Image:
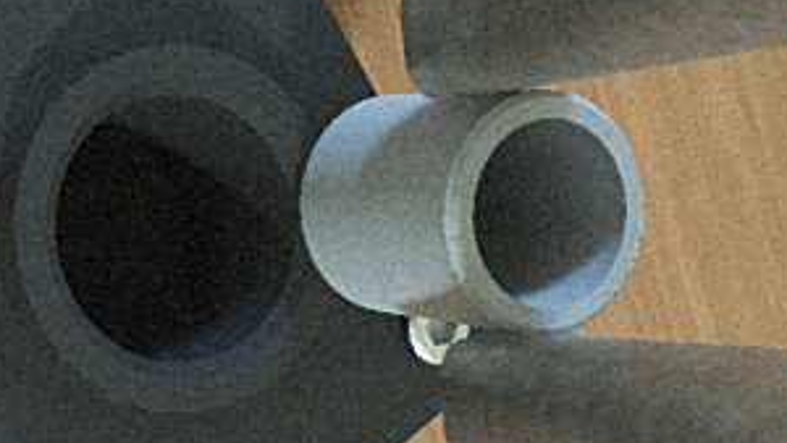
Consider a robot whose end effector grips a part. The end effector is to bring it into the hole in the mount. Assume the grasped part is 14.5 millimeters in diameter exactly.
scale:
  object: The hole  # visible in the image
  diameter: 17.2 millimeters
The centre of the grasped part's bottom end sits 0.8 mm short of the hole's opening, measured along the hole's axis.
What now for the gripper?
Swing the part's rear end 5.1° toward the top of the picture, pivoting on its leading end. Move the part 15.3 mm toward the viewer. Then push it straight in.
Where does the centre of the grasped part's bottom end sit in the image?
x=394, y=203
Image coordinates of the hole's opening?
x=186, y=227
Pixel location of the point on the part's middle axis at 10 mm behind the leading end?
x=483, y=209
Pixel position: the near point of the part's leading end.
x=300, y=212
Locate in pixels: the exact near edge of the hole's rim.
x=61, y=239
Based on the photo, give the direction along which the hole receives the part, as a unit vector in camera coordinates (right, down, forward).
[-0.46, 0.07, 0.89]
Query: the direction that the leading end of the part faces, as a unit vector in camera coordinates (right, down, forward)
[-0.45, -0.02, 0.89]
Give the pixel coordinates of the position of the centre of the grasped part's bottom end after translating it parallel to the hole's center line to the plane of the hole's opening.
x=388, y=203
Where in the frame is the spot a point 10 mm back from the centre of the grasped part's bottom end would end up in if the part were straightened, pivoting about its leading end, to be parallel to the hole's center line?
x=484, y=194
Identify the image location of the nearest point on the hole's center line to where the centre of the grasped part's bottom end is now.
x=192, y=226
